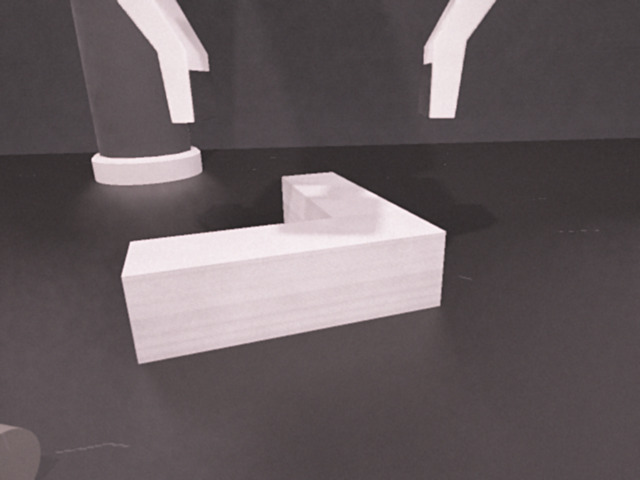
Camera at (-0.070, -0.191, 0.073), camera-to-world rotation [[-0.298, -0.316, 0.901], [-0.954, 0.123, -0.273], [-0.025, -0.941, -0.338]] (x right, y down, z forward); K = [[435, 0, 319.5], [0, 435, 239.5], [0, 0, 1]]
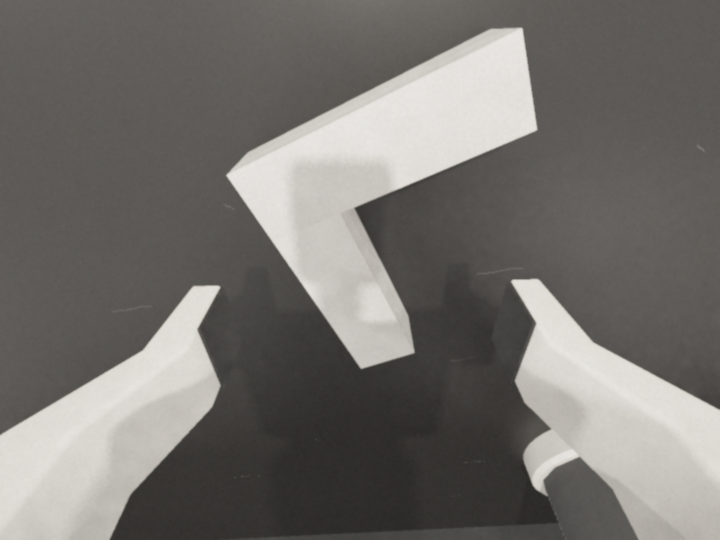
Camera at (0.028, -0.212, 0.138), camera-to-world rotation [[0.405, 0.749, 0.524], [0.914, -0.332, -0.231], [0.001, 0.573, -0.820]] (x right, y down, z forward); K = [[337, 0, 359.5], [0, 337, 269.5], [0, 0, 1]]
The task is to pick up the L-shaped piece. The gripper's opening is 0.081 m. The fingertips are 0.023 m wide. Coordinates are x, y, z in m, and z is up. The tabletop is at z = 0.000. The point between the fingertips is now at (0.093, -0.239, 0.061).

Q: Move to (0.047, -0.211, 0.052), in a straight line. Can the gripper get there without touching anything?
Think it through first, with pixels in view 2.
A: Path of the gripper's tip: (365, 313) to (396, 121)
Height above the table: 0.061 m to 0.052 m
Nothing is in the way.
Answer: Yes.
